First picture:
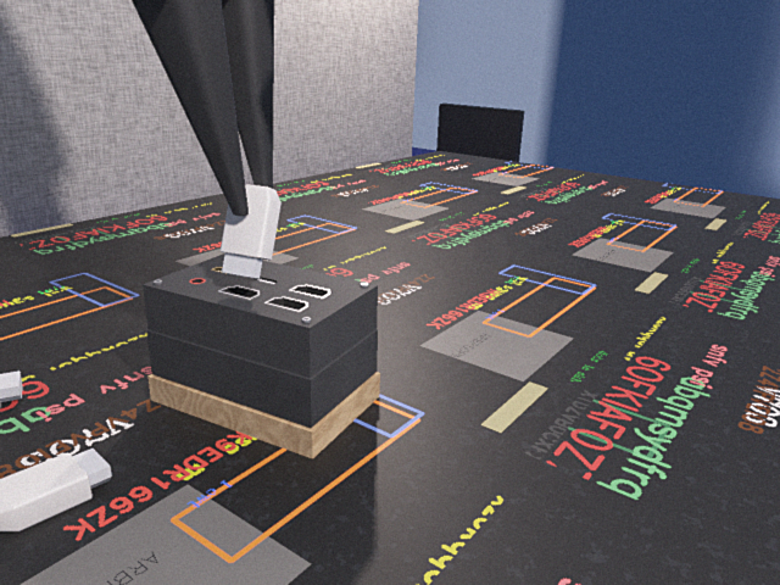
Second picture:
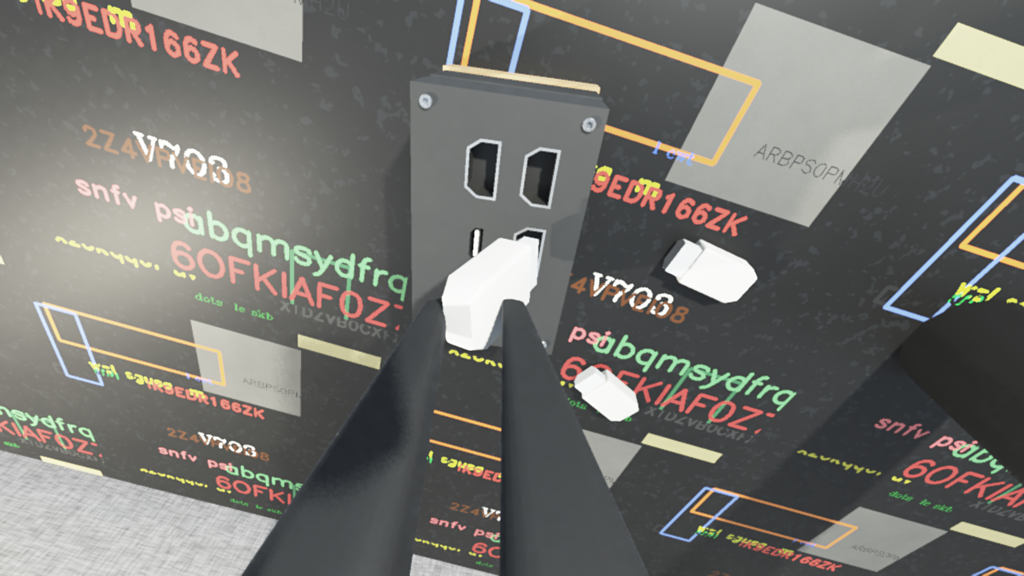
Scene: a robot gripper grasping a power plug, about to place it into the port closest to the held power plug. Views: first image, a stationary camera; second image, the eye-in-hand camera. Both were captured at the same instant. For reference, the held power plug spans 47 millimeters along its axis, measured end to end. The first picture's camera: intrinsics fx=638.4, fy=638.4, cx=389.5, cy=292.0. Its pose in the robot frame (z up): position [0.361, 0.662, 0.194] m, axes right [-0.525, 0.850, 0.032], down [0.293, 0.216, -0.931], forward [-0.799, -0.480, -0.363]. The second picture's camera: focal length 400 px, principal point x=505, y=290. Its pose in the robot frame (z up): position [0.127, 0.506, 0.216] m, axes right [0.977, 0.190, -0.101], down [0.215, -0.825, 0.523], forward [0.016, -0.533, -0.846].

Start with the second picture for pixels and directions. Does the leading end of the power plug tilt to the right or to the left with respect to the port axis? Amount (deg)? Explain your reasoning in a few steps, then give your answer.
Leading end at x=526, y=259
30 mm back along its center line: x=486, y=296
If it were straight, that would be at x=520, y=302
The difference has a component of 35.3 px to the left
At about 3.1 px/mm, that's 35.3 / 3.1 = 11.4 mm
Its back end leans asin(11.4 / 30) = 22° that way, so its leading end points to the right
So: right, 22 degrees
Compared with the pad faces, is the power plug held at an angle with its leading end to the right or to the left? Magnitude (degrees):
right, 28 degrees
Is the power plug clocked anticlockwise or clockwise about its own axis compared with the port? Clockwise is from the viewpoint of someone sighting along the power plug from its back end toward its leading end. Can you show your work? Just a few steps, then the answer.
Across its leading end, its midline runs from x=515, y=257 to x=537, y=262
Matched to the port, that would run from x=515, y=255 to x=537, y=263
So it's rolled about 7° anticlockwise
So: anticlockwise
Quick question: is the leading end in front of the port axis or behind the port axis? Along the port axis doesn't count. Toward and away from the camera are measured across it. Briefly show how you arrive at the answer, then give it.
The second picture: leading end at x=526, y=259, port at x=526, y=252
The first picture: leading end at x=242, y=275, port at x=241, y=291
Let g be the gap along the axis, d the offset away from the second picture's camera, and s the offset to the right in the second picture
s ≈ 0.2 mm
In the second picture it looks 2.7 mm out along the axis: 0.44 g + 0.9 d = 2.7
In the first picture it looks 8.2 mm out along the axis: 0.93 g + 0.23 d - 0.28 s = 8.2
Solving: g = 9.3 mm, d = -1.5 mm
So: in front
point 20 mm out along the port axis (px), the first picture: x=239, y=255
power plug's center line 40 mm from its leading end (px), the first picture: x=255, y=199
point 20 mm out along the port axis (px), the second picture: x=523, y=276
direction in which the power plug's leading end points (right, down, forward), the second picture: [0.47, -0.46, 0.75]
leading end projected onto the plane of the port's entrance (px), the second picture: x=527, y=249
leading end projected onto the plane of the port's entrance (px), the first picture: x=243, y=292
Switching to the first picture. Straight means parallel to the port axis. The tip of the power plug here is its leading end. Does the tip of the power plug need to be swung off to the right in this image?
Yes.
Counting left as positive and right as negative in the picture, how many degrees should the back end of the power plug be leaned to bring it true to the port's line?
12°
